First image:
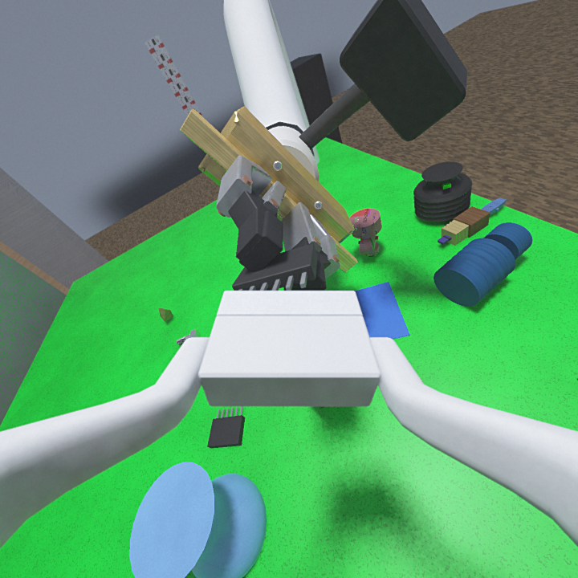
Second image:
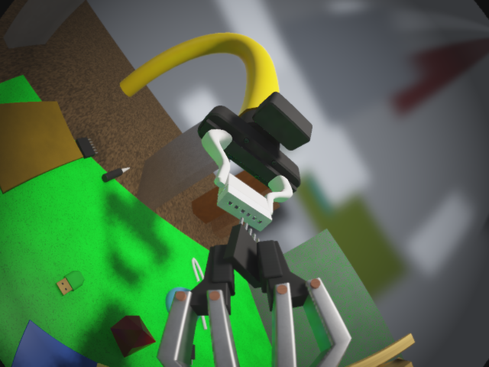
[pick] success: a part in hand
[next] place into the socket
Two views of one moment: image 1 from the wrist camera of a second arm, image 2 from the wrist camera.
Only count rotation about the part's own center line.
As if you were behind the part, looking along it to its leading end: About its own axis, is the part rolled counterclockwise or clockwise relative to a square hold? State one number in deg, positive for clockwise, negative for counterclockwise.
-28
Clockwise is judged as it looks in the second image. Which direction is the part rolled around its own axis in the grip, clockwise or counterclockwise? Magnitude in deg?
28° counterclockwise
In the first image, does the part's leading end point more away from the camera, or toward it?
toward
